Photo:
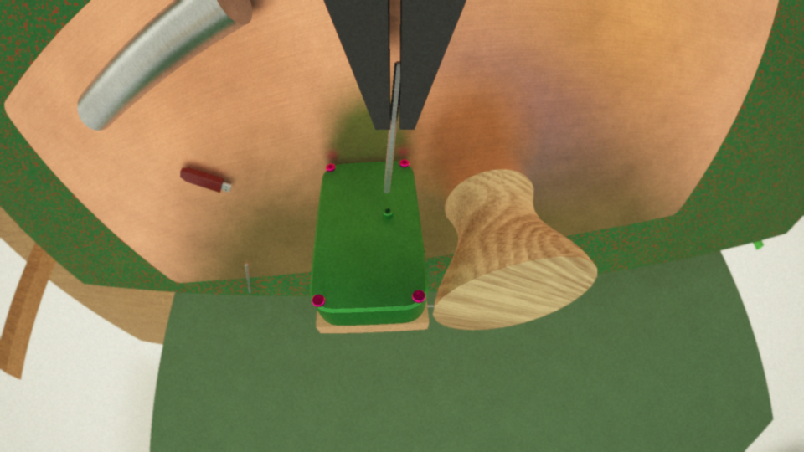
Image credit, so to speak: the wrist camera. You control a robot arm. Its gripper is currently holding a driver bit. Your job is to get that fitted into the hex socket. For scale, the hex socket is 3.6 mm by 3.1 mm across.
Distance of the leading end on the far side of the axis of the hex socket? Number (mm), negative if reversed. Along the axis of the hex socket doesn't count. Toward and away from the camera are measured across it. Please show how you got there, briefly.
Leading end at (386, 191), hex socket at (387, 210)
Gap along the axis ≈ 14.2 mm
Pushed straight in, it lands at (387, 208)
Its miss has a component of 1.9 px to the far side
Scale that way ≈ 1.41 px/mm
Offset = 1.9 / 1.41 = 1.3 mm
So: 1.3
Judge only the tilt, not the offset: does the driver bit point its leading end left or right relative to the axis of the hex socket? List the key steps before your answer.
Leading end at (386, 191)
50 mm back along its center line: (394, 111)
If it were straight, that would be at (382, 108)
The difference has a component of 11.2 px right
At about 2.48 px/mm, that's 11.2 / 2.48 = 4.5 mm
Its back end leans asin(4.5 / 50) = 5° that way, so its leading end points left
So: left
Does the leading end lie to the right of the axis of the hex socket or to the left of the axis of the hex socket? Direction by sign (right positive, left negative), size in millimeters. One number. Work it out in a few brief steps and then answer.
Leading end at (386, 191), hex socket at (387, 210)
Gap along the axis ≈ 14.2 mm
Pushed straight in, it lands at (387, 208)
Its miss has a component of 0.1 px left
Scale that way ≈ 1.82 px/mm
Offset = 0.1 / 1.82 = 0.1 mm
So: -0.1
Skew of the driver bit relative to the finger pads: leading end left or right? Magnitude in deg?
left, 4 deg
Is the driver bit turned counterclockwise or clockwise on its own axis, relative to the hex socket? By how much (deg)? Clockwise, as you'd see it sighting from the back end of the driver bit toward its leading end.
Can't tell exactly from this view: somewhere between 46 deg clockwise and 4 deg counterclockwise. A closer look or another angle would help.
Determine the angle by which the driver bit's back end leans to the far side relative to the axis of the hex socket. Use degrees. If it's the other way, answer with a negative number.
-3
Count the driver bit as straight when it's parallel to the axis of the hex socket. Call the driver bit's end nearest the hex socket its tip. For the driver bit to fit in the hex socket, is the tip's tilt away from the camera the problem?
Yes
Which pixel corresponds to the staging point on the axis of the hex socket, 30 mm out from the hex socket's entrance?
(385, 171)
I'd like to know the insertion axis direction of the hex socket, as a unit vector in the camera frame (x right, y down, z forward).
[0.02, 0.60, 0.80]
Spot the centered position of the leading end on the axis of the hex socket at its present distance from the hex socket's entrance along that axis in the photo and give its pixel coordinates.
(387, 193)
